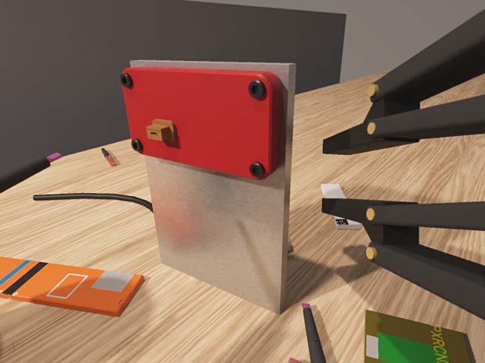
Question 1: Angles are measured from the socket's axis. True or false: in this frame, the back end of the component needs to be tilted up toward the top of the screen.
True
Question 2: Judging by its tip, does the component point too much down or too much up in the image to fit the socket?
up
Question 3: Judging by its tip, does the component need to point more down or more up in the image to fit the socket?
down
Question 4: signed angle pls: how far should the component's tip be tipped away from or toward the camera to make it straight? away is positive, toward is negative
+7.5°
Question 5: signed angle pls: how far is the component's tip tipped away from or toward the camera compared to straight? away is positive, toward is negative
-7.5°
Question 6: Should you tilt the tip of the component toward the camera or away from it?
away
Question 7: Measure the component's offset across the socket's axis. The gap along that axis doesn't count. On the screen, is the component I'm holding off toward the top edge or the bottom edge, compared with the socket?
top
